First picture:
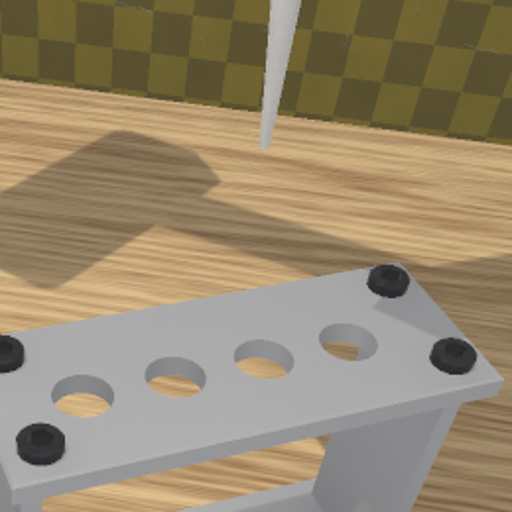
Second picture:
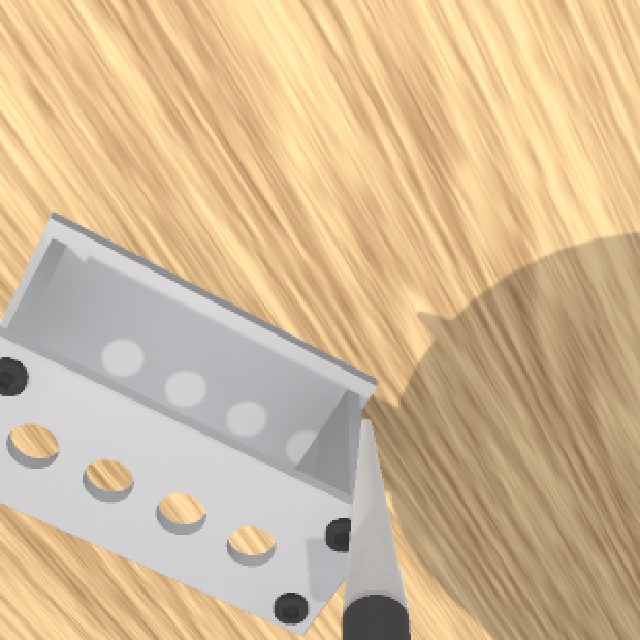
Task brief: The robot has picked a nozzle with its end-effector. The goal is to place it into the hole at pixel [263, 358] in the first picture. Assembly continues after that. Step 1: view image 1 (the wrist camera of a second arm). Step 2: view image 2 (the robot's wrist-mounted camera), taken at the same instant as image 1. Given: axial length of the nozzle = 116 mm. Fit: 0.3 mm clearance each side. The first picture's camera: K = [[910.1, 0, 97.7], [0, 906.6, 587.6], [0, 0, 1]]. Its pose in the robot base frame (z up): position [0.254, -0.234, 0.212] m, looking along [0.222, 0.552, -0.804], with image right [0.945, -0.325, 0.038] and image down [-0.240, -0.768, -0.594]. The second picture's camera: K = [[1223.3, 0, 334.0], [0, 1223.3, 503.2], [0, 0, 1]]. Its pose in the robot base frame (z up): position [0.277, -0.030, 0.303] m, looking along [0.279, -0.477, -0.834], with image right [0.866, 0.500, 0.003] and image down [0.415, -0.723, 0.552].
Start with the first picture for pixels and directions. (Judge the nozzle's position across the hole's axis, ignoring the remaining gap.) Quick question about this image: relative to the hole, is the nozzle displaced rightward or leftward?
It's displaced leftward.
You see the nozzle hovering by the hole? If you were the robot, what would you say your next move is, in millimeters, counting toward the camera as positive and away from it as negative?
+39 mm
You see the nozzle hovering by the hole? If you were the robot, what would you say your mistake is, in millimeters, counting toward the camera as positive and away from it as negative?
-39 mm
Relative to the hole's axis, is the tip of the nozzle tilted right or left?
Right
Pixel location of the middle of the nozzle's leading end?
(264, 146)
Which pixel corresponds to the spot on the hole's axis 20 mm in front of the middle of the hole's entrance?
(293, 231)
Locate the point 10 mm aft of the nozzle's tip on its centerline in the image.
(274, 80)
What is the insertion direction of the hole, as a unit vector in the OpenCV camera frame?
[-0.04, 0.59, 0.80]
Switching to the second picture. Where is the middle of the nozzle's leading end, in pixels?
(366, 423)
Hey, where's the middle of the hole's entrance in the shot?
(180, 514)
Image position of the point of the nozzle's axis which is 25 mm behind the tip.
(370, 507)
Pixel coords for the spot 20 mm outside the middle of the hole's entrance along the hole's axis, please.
(168, 585)
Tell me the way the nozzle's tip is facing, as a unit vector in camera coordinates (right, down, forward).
[0.00, -0.52, 0.86]
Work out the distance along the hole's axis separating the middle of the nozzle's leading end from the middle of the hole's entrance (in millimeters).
10 mm
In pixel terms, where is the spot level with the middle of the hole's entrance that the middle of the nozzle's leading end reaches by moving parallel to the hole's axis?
(364, 390)
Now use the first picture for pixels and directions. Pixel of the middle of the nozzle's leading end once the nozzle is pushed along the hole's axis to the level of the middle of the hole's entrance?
(253, 207)
